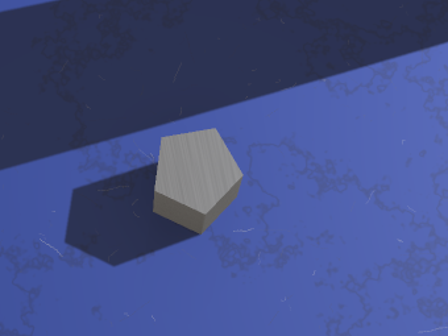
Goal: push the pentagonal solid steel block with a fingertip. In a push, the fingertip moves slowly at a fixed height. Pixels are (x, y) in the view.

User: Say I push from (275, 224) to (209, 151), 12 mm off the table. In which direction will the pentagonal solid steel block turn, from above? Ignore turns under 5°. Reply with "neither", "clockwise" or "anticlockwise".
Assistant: anticlockwise
